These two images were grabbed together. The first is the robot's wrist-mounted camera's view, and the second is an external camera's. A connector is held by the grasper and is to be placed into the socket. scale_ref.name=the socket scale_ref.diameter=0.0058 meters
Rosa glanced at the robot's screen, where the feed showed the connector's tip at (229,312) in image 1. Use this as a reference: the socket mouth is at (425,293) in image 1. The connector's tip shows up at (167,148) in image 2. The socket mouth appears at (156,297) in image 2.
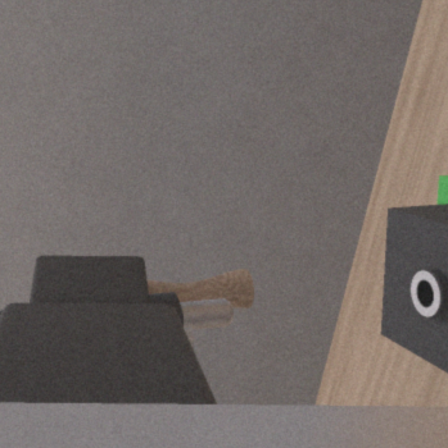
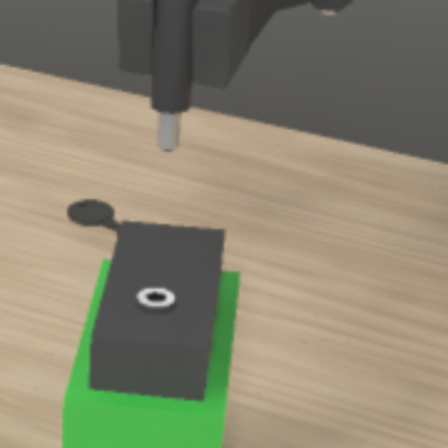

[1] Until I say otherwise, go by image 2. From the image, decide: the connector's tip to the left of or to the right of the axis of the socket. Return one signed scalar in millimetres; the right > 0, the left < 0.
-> 0

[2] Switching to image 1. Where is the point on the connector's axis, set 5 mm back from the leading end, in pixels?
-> (205,314)

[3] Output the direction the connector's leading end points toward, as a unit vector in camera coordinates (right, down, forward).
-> [0.98, -0.07, 0.16]

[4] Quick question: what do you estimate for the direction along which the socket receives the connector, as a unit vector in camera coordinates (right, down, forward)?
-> [0.98, -0.07, 0.17]

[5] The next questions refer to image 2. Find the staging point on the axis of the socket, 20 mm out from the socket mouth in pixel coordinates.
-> (161,228)

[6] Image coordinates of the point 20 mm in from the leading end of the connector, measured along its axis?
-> (173,69)

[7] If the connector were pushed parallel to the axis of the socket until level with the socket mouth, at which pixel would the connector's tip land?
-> (156,297)

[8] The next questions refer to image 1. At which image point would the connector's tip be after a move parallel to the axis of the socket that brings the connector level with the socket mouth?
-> (425,293)

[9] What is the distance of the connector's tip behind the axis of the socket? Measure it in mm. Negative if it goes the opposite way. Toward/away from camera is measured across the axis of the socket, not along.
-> 0
